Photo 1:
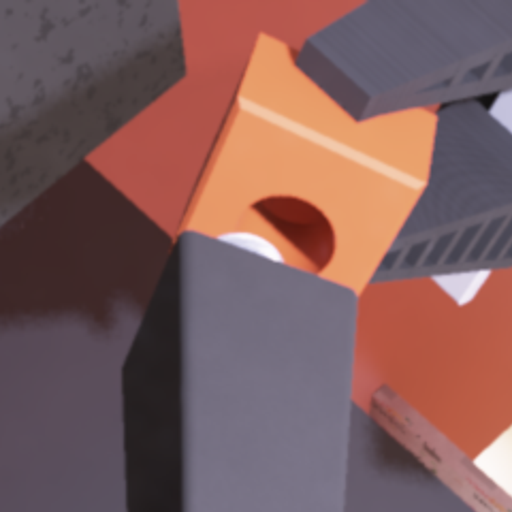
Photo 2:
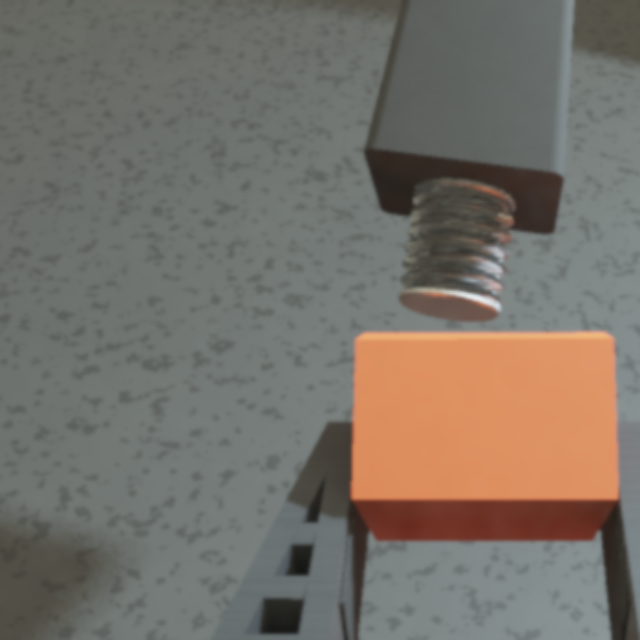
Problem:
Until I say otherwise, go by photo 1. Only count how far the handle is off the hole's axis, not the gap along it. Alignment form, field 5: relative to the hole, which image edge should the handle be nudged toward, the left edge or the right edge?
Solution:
Right edge
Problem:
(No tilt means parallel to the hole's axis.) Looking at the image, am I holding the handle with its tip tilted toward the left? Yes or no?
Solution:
Yes
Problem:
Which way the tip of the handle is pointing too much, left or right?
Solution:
It points too much to the left.
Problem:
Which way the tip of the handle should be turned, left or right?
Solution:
It should be turned to the right.
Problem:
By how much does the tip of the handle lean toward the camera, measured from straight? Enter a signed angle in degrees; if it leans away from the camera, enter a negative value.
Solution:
-7°
